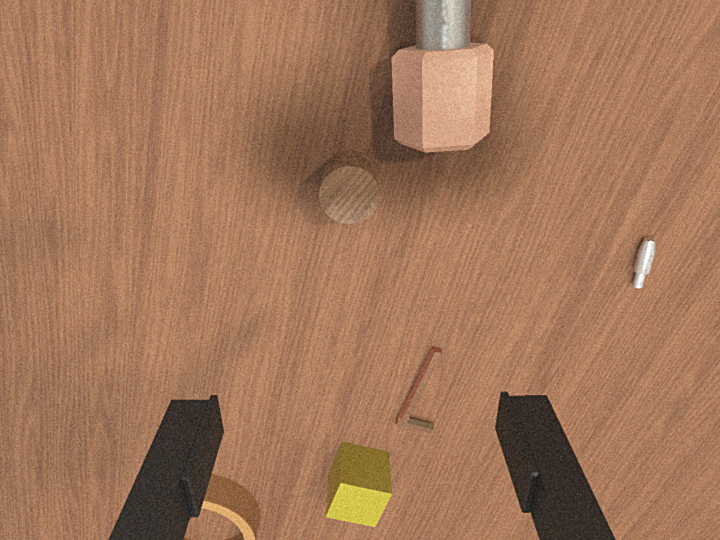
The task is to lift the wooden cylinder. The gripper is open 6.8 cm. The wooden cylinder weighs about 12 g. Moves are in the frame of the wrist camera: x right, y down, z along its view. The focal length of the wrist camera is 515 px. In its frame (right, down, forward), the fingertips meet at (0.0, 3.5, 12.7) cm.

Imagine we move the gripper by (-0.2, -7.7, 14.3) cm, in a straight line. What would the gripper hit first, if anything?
Nothing
